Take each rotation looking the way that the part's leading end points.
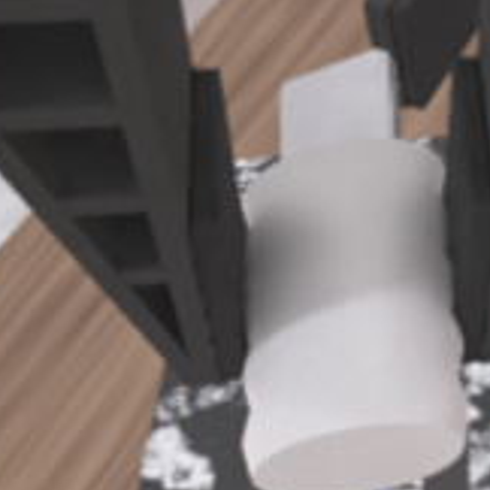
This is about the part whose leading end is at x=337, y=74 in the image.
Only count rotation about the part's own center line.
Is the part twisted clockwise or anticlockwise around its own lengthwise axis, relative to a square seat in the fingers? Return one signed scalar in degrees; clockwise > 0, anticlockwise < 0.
-26.6
